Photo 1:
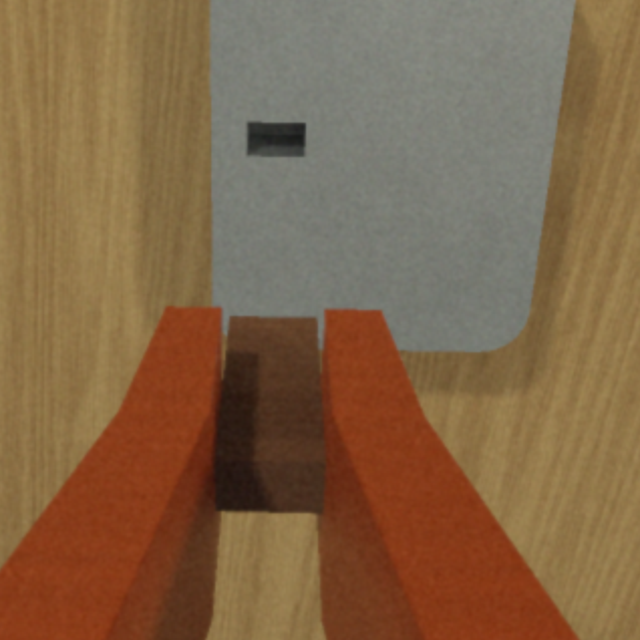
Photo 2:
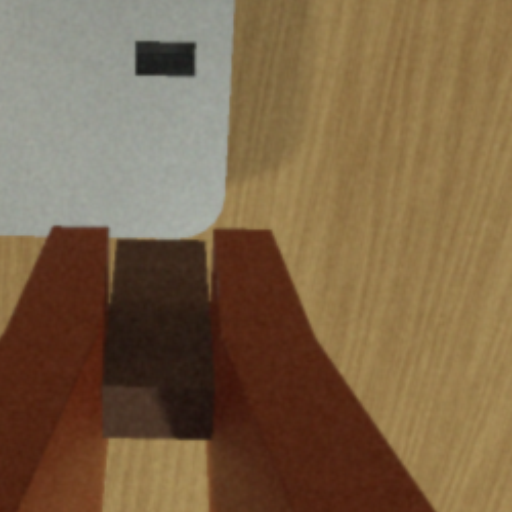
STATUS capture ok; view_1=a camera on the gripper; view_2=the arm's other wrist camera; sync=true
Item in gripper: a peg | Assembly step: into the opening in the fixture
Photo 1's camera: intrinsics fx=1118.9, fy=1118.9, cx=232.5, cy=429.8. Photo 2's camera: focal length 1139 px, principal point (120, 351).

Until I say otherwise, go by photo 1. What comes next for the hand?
It's lined up and straight, so push it straight in.
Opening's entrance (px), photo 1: (275, 139)
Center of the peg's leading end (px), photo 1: (272, 338)
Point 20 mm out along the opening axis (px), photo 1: (275, 175)
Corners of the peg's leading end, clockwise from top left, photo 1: (229, 315), (317, 317), (315, 361), (229, 359)
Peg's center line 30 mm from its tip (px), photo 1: (269, 483)
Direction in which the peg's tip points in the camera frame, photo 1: [0.04, -0.51, 0.86]
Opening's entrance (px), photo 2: (165, 59)
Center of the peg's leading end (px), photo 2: (160, 262)
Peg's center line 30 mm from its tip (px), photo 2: (157, 409)
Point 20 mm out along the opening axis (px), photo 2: (164, 95)
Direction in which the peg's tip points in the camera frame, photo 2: [0.04, -0.51, 0.86]
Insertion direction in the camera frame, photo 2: [0.04, -0.51, 0.86]
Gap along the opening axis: 80 mm
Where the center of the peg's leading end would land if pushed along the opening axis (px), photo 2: (164, 58)
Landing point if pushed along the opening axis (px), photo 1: (276, 140)
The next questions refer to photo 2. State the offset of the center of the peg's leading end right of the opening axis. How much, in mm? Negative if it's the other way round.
0
